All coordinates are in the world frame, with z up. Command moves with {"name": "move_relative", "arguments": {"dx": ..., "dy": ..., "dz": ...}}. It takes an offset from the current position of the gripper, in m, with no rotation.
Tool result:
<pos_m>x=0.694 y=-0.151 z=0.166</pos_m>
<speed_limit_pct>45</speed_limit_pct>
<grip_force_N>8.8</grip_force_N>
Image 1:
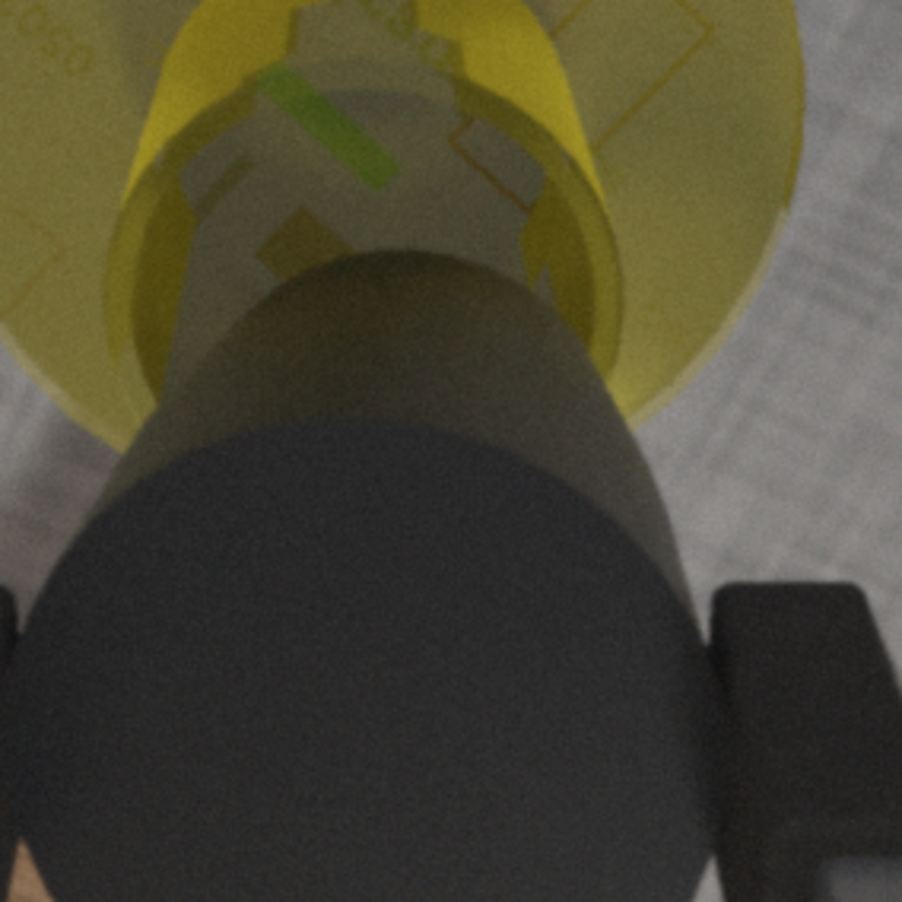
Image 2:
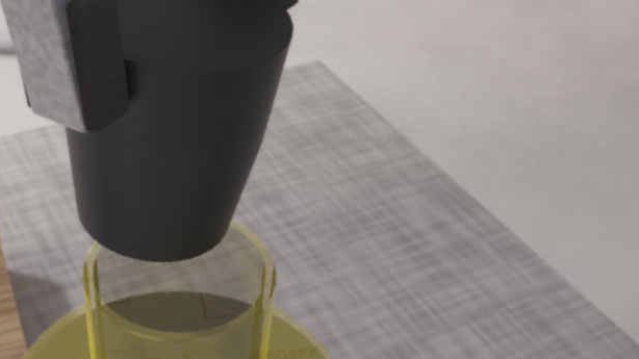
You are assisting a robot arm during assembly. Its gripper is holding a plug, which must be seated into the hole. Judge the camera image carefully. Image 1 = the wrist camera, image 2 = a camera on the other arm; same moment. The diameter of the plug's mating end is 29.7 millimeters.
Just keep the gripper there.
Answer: {"name": "move_relative", "arguments": {"dx": 0.000, "dy": 0.000, "dz": 0.000}}
